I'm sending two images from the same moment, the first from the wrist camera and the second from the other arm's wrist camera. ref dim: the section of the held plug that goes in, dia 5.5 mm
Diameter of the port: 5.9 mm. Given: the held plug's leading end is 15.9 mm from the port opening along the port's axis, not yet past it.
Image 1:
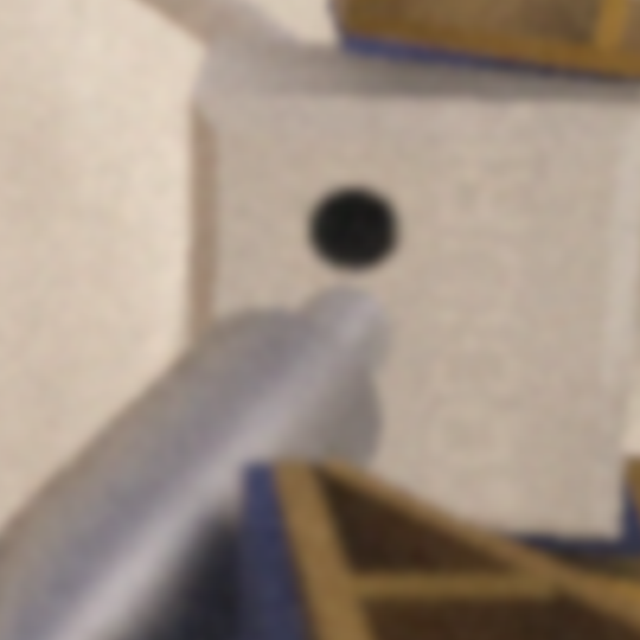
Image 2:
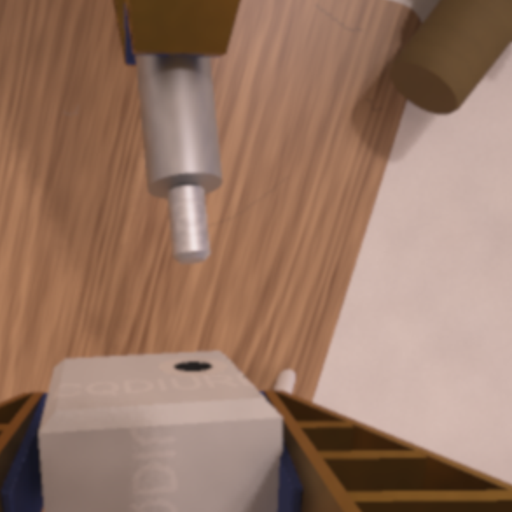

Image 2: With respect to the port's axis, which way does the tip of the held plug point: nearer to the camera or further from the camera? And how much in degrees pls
nearer, 17 degrees

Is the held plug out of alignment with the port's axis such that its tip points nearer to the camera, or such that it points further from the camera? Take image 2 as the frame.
nearer

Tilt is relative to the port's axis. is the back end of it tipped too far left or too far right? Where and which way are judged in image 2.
left

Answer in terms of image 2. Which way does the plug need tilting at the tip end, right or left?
Left

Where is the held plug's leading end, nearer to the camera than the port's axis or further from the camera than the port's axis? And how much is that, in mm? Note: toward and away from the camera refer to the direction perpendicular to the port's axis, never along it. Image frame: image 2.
nearer, 0.4 mm
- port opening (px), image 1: [353, 229]
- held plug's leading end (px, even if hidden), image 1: [352, 325]
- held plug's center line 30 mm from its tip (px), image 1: [123, 580]
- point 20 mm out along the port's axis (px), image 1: [342, 352]
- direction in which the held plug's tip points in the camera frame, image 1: [0.45, -0.35, 0.82]
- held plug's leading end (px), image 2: [191, 261]
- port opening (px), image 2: [193, 366]
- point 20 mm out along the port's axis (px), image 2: [191, 231]
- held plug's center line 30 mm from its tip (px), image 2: [173, 61]
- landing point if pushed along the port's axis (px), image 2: [193, 367]
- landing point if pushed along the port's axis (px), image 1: [360, 230]
